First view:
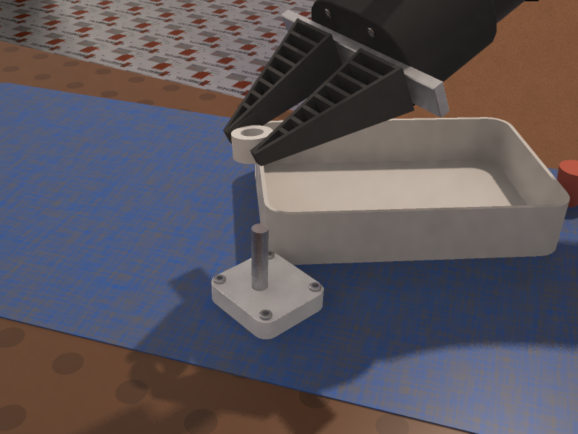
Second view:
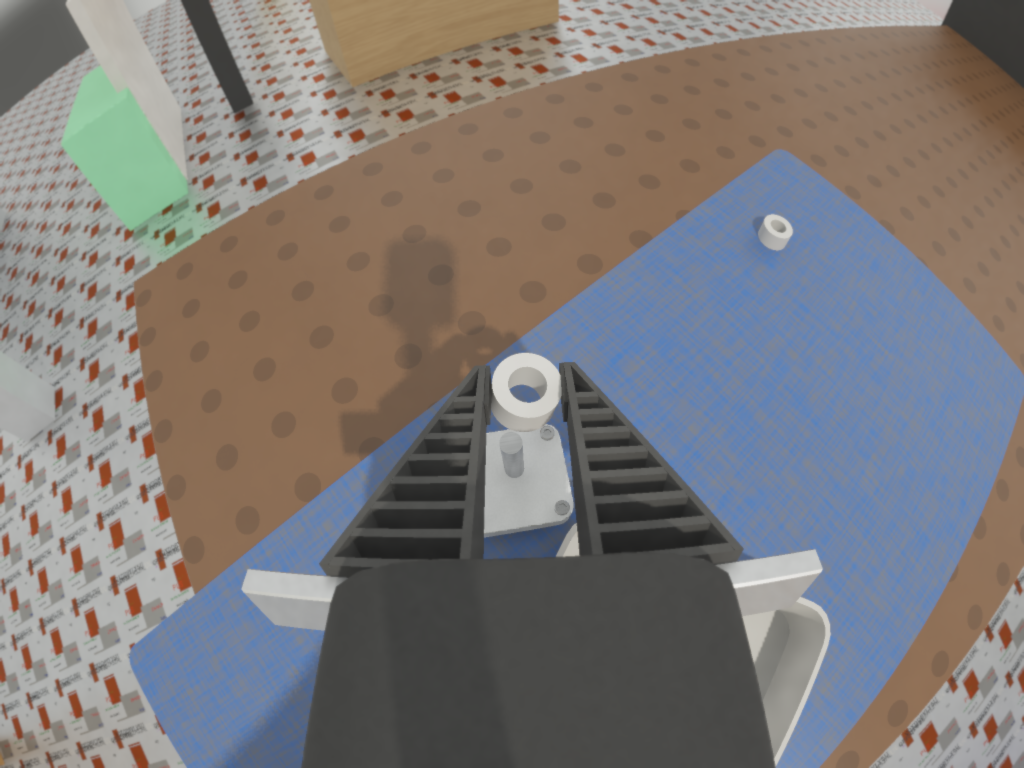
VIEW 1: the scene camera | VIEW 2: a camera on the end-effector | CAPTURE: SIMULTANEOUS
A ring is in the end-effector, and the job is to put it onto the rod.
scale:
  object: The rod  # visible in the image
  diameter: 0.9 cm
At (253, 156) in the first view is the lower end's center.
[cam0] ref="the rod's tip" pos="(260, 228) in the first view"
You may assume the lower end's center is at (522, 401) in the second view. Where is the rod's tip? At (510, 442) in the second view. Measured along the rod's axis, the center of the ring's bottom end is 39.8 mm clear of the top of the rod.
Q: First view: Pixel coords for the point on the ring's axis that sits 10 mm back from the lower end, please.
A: (252, 137)
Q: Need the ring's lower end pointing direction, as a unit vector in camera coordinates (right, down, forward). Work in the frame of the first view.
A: [0.05, 0.90, 0.44]
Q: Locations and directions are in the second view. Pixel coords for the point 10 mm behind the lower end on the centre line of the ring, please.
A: (526, 388)
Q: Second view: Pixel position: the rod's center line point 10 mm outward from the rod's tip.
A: (509, 434)
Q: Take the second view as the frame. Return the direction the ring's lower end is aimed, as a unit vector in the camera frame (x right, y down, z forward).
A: [-0.10, 0.41, 0.91]
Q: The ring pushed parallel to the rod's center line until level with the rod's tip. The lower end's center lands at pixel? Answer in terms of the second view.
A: (524, 441)
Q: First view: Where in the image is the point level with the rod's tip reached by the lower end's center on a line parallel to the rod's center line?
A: (253, 223)
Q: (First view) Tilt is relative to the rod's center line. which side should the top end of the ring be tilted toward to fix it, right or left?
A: right
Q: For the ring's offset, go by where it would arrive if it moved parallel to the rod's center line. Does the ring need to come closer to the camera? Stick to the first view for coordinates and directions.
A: Yes.
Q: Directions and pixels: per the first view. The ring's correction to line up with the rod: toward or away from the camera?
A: Toward
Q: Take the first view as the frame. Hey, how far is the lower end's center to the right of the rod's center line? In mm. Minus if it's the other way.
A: -3.3
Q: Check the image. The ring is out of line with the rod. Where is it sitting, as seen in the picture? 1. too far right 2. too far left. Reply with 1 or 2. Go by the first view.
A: 2
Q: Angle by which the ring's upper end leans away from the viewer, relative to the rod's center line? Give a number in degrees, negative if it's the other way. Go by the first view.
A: 6.8
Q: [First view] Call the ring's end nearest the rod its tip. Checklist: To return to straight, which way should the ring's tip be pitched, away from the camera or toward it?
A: The tip should be pitched 6.8° away from the camera.
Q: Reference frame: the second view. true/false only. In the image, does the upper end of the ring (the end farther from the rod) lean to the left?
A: false
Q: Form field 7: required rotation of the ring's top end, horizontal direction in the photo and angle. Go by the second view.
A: Left, 7.8°
